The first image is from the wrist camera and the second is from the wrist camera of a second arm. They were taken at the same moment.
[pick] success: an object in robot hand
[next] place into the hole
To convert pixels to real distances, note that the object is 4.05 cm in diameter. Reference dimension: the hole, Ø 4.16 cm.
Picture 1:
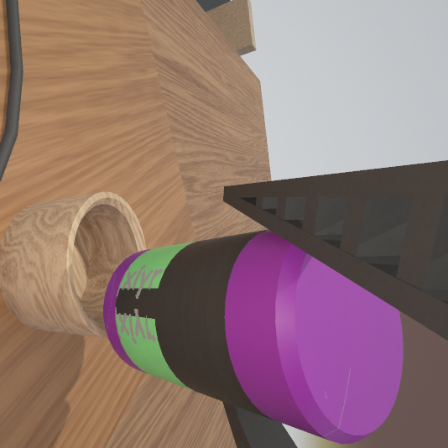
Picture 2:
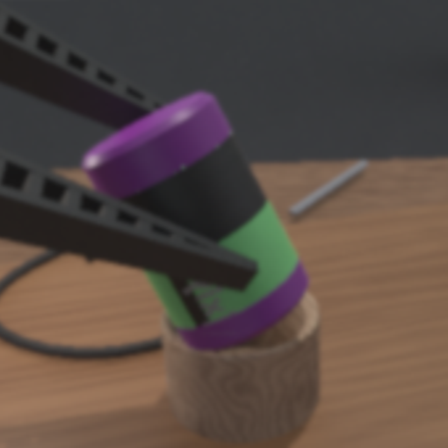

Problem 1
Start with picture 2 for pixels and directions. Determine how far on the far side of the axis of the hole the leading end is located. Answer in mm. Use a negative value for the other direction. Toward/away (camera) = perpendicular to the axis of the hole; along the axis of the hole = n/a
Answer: -17.4
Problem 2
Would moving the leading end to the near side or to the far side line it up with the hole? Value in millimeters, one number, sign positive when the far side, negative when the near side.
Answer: 17.4
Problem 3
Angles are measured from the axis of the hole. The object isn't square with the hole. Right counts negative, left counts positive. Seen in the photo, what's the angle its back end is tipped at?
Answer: 25°
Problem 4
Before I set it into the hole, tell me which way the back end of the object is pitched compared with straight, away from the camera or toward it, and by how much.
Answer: Away from the camera by 11°
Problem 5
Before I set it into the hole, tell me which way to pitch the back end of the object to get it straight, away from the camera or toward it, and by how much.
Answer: Toward the camera by 11°
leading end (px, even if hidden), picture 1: [152, 308]
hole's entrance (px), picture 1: [114, 263]
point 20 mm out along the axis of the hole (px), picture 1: [168, 261]
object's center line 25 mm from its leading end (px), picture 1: [205, 313]
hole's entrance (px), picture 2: [240, 312]
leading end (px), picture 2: [249, 314]
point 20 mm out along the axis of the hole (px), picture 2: [236, 256]
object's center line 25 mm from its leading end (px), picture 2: [209, 241]
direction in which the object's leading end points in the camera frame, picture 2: [0.46, 0.85, 0.26]
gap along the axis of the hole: 9.8 mm
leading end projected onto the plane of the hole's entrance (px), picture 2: [251, 342]
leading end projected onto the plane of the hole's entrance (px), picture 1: [127, 307]
